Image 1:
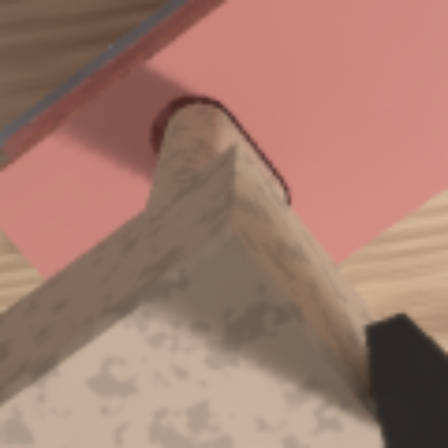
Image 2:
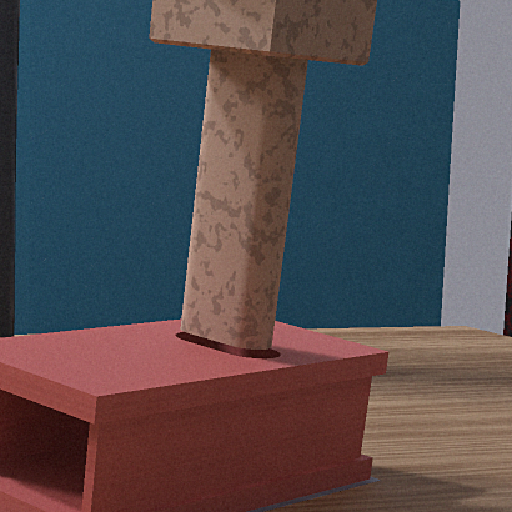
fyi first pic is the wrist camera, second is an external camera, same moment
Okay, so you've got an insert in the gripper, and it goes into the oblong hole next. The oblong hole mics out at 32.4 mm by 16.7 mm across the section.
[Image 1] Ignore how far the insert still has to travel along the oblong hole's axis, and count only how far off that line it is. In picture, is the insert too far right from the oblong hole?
Yes
